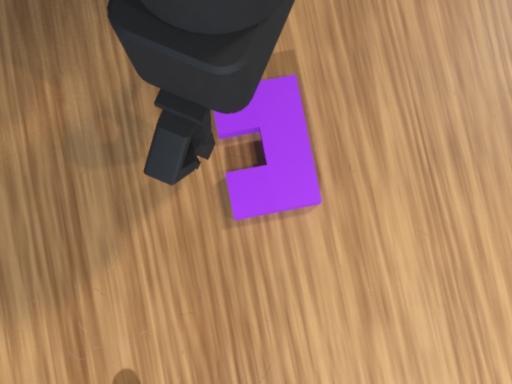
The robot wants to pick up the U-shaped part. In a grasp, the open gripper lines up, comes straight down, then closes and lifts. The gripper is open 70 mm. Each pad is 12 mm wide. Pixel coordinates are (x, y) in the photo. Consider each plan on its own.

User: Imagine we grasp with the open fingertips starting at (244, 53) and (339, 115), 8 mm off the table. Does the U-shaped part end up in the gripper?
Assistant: No

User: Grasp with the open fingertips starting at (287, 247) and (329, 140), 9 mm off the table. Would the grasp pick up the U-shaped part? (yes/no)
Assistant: no

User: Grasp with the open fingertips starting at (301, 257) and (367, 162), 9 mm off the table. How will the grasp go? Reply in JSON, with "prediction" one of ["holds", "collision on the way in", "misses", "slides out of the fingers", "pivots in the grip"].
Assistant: {"prediction": "misses"}

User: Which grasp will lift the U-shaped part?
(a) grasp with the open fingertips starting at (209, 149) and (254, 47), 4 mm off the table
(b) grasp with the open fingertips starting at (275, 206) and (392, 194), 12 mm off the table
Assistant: (a)
